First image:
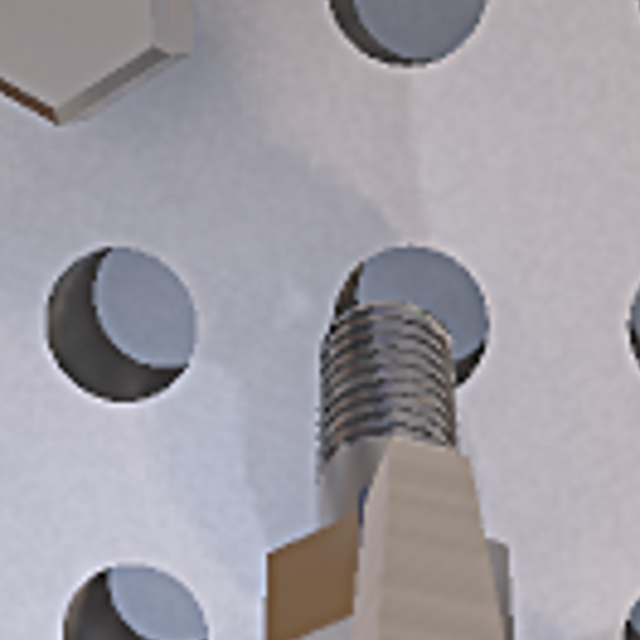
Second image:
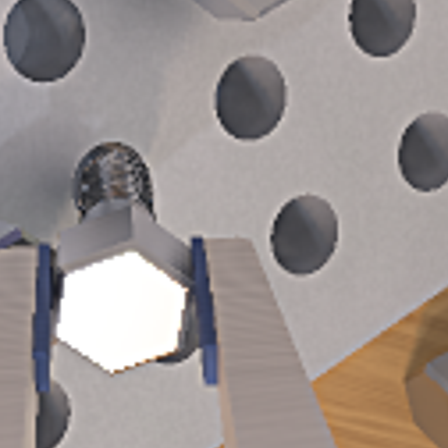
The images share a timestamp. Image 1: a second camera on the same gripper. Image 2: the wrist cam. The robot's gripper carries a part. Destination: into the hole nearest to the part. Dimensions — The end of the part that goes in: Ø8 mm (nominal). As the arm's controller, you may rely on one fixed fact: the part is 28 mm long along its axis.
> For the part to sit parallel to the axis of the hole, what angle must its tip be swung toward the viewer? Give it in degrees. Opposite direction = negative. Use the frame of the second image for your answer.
22
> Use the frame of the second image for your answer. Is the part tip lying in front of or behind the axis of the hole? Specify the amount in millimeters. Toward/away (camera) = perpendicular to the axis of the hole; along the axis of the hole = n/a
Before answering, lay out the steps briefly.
Tip at (116, 184), hole at (111, 186)
Gap along the axis ≈ 3.6 mm
Pushed straight in, it lands at (100, 181)
Its miss has a component of 11.8 px toward the viewer
Scale that way ≈ 8.13 px/mm
Offset = 11.8 / 8.13 = 1.5 mm
Answer: in front, 1.5 mm
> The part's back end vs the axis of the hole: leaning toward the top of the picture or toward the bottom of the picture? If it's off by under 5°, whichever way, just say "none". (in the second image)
down
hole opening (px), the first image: (410, 325)
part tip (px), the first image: (386, 350)
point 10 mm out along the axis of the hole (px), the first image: (395, 350)
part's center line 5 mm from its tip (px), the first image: (387, 407)
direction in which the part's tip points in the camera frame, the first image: [0.00, -0.76, 0.65]
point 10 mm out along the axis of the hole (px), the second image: (157, 196)
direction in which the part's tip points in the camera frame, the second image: [0.01, -0.54, 0.84]
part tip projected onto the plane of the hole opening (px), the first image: (392, 341)
